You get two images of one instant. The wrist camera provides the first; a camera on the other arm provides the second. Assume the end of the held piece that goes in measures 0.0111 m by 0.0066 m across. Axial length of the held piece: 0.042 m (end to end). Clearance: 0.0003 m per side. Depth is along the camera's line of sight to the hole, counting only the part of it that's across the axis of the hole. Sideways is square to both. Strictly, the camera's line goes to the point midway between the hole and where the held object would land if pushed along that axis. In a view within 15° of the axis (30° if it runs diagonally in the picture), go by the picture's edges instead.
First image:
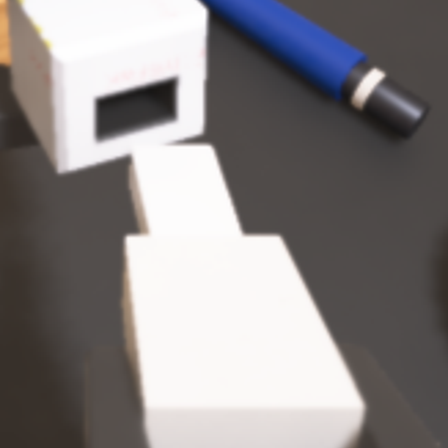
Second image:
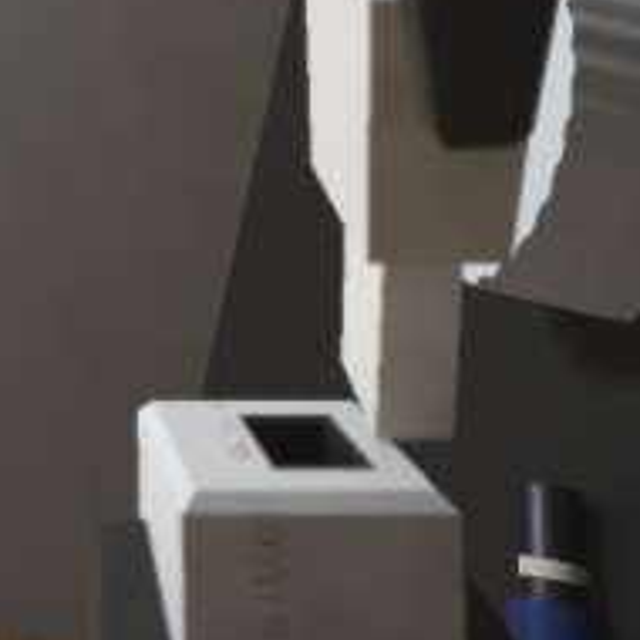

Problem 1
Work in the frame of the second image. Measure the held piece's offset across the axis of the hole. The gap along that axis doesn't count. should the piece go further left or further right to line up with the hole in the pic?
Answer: further left
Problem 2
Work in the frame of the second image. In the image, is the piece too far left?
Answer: No
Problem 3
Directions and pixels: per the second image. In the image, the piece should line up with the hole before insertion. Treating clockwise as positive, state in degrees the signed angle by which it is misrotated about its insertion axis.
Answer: +3°
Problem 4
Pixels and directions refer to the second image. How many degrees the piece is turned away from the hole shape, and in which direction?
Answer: 3° clockwise
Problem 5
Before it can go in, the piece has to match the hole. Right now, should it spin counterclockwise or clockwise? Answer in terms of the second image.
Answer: counterclockwise
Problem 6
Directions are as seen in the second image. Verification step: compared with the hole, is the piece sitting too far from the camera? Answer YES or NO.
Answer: YES
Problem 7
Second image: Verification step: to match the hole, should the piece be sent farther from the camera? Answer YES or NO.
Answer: NO
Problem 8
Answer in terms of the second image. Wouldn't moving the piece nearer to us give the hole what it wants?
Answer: Yes
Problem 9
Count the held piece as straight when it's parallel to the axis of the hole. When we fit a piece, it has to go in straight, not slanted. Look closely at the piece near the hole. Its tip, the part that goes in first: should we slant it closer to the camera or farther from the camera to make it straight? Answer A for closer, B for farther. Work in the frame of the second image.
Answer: A
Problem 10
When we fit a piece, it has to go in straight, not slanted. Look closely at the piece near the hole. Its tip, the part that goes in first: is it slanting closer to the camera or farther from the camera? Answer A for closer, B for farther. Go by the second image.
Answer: B
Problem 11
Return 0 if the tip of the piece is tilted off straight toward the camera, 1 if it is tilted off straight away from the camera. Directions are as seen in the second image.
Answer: 1
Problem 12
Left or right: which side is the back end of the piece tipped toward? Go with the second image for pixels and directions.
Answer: Right
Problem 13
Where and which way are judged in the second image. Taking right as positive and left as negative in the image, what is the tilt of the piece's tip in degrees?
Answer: -3°
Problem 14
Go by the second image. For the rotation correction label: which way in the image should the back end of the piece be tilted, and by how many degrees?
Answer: Left, 3°
